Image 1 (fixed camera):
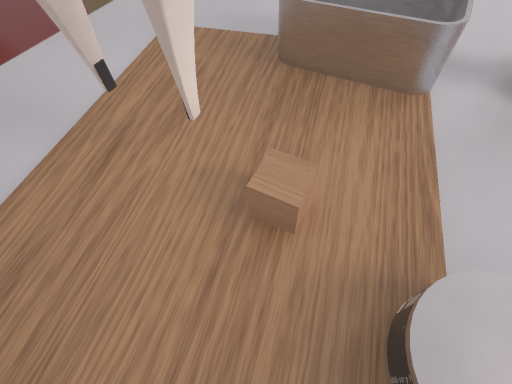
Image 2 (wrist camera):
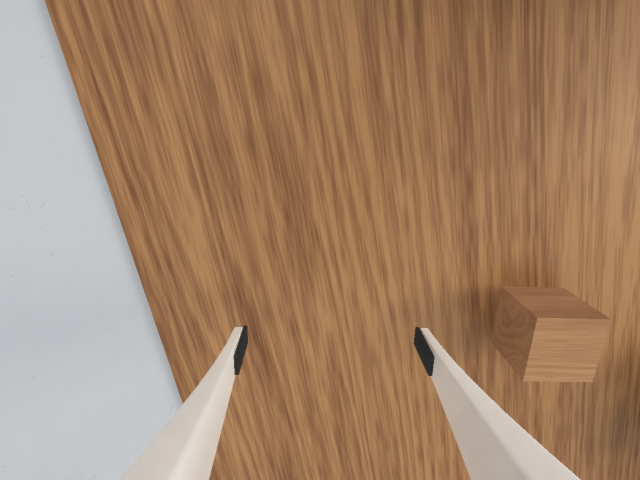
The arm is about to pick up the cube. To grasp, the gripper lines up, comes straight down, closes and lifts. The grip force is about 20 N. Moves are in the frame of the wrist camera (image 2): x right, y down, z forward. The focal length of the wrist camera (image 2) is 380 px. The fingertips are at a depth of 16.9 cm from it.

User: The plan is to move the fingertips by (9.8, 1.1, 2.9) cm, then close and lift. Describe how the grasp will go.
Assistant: It's held firmly, and lifts cleanly.

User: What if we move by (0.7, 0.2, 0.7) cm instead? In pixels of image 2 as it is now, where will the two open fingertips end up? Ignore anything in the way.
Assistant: (265, 335) and (425, 336)

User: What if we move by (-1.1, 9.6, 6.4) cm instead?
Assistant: (250, 466) and (371, 465)

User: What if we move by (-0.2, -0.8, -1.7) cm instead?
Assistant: (235, 323) and (420, 324)
